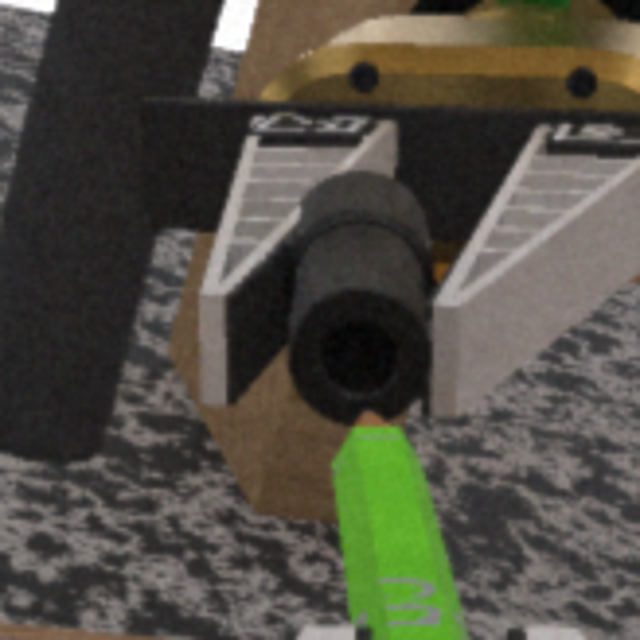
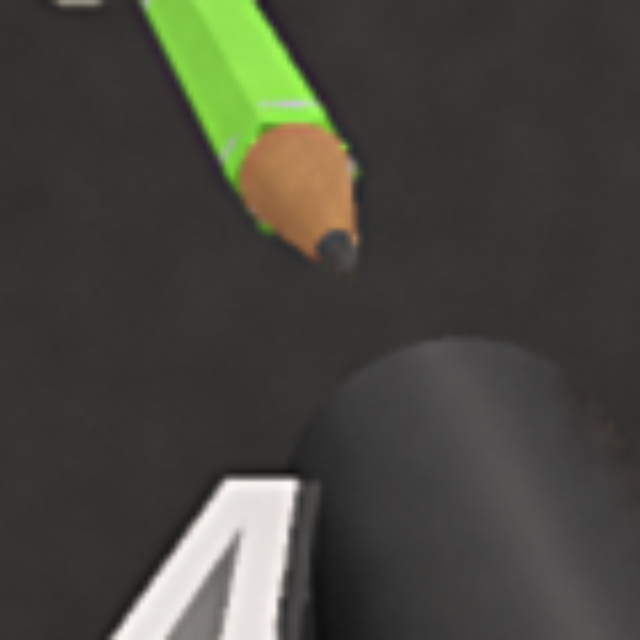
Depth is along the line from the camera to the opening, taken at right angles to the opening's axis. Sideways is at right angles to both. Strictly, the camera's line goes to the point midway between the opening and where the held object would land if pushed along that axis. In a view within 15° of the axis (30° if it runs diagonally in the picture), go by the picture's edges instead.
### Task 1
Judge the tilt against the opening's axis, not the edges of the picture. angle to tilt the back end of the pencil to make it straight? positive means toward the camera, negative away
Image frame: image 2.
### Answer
-3°
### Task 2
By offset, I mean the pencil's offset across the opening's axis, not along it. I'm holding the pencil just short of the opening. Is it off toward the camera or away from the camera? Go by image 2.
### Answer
It's off toward the camera.
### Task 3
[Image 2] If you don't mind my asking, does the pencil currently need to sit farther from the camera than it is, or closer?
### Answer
farther
